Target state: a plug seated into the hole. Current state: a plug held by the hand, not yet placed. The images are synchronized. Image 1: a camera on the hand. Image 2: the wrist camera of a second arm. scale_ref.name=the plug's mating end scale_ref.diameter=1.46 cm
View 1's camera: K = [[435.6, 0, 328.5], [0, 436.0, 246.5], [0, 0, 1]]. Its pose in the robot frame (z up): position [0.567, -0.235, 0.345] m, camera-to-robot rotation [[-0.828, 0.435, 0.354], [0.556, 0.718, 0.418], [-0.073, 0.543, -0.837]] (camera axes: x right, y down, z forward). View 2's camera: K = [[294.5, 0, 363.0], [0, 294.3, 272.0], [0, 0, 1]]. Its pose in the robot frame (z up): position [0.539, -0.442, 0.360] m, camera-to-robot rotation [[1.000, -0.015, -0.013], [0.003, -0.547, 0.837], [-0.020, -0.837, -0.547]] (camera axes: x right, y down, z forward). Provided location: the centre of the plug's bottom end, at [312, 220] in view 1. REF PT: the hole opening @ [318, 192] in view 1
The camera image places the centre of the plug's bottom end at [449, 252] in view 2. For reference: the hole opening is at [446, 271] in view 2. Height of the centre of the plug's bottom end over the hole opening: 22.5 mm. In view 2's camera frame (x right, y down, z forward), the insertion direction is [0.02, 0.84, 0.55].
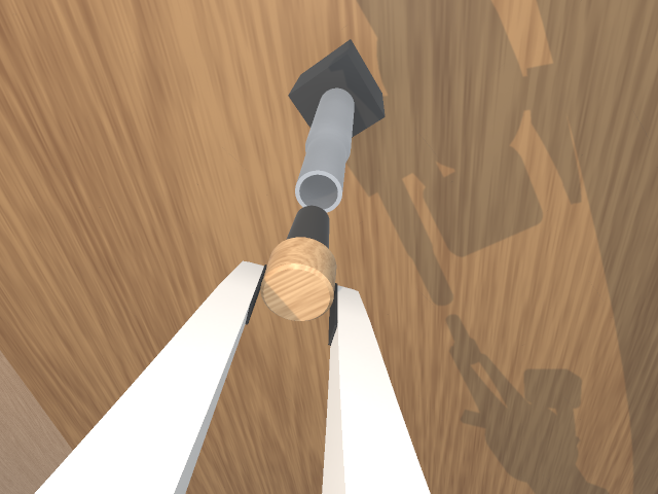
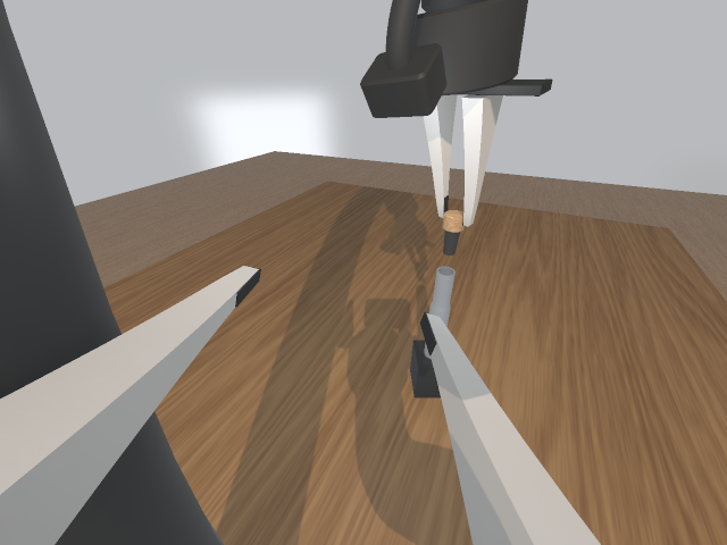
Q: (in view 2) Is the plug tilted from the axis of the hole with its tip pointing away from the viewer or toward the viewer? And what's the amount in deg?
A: 0 deg
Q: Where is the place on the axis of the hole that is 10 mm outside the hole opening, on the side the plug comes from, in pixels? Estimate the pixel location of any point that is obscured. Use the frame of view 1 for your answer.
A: [316, 204]
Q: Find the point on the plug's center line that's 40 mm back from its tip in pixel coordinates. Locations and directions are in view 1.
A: [297, 291]
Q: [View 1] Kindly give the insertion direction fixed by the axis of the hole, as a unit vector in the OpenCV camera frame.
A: [0.07, -0.54, 0.84]
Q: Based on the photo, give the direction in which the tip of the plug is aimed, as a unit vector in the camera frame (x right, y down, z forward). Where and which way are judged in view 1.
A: [0.07, -0.54, 0.84]
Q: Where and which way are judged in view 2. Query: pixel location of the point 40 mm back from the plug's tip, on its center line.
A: [455, 215]
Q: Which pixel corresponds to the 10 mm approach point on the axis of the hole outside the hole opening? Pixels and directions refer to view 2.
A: [447, 263]
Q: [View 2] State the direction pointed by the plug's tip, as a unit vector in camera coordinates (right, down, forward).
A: [0.02, 0.84, 0.55]
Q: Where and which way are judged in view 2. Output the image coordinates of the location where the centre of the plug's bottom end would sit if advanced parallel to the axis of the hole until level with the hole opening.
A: [446, 271]
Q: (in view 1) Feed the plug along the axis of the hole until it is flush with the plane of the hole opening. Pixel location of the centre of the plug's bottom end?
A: [318, 193]
